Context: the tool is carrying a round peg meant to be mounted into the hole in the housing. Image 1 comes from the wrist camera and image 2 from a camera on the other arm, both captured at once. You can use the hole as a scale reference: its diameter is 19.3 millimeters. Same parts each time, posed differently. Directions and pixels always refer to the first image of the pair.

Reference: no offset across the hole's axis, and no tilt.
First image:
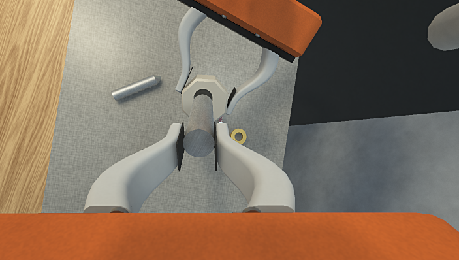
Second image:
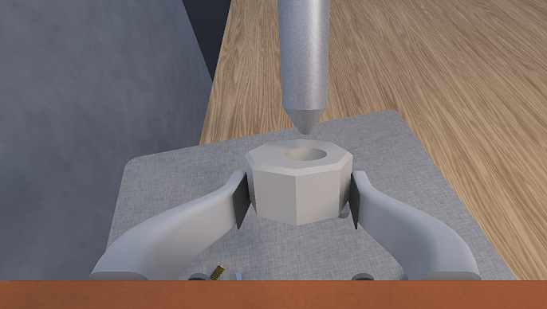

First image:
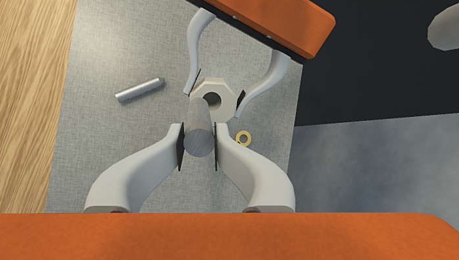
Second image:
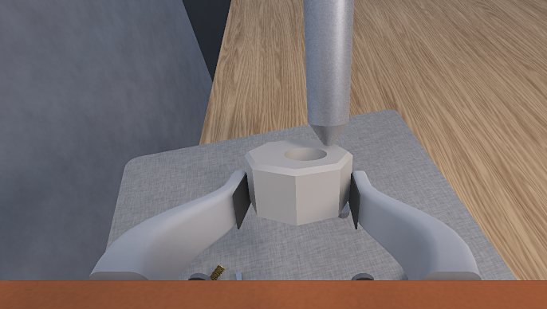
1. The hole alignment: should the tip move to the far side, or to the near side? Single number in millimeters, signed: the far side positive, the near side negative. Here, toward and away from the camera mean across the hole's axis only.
-2.8

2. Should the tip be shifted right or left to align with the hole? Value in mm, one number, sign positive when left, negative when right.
-12.6
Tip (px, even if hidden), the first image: (198,104)
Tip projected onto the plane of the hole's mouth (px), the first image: (198,103)
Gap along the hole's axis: 2.3 mm
